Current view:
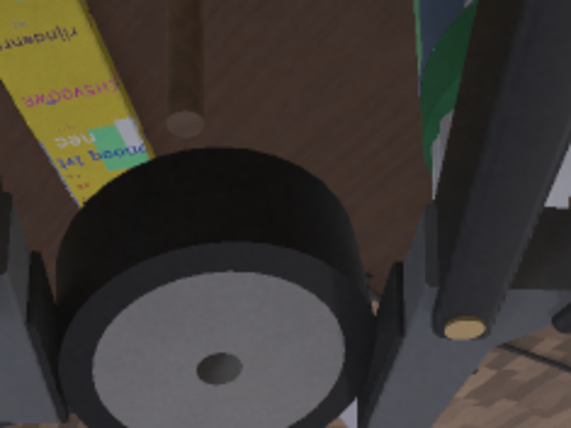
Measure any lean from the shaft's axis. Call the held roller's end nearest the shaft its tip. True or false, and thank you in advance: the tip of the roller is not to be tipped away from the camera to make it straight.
True
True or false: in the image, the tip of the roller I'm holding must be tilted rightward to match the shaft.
True
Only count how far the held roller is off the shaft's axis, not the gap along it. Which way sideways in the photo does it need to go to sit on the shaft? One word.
left
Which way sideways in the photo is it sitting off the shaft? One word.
right
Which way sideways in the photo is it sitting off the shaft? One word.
right
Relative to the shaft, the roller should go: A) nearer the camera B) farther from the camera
B
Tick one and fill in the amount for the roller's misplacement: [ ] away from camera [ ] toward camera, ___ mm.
Toward camera, 3 mm
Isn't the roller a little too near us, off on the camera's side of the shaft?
Yes
